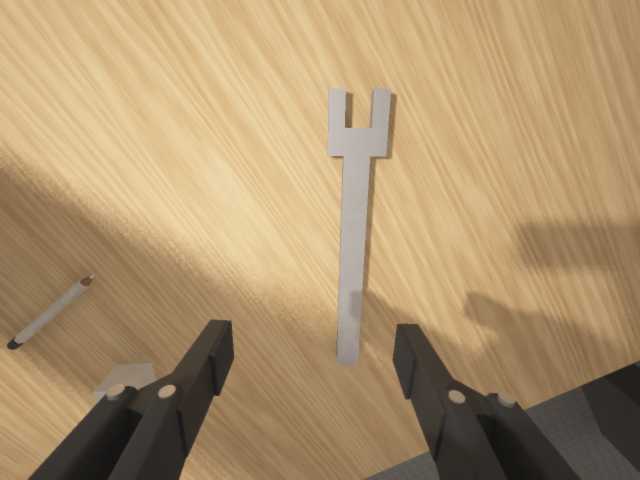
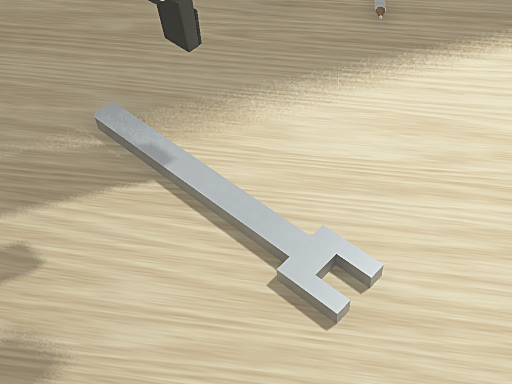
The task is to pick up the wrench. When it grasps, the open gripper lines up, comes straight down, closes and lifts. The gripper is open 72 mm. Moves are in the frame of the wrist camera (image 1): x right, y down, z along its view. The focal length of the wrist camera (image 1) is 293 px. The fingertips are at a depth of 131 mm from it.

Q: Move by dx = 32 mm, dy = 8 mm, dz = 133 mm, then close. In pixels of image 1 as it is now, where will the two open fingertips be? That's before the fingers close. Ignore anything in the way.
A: [312, 298] and [392, 300]

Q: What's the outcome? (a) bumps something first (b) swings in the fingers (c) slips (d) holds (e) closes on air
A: e

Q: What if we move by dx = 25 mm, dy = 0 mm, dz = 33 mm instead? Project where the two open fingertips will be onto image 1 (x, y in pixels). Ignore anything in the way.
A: [294, 319] and [423, 321]

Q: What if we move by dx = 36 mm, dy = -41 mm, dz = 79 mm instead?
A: [316, 244] and [417, 247]

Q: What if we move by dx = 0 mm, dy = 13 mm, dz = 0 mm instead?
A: [232, 368] and [393, 371]

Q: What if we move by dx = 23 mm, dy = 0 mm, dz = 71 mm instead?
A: [297, 304] and [401, 306]

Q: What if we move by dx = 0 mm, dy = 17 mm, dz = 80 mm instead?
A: [266, 324] and [366, 326]

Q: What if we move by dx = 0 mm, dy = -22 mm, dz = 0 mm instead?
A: [233, 289] and [394, 293]

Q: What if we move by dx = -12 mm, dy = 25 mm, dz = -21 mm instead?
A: [185, 424] and [377, 427]

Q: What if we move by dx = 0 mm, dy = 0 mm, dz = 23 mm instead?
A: [246, 324] and [383, 327]
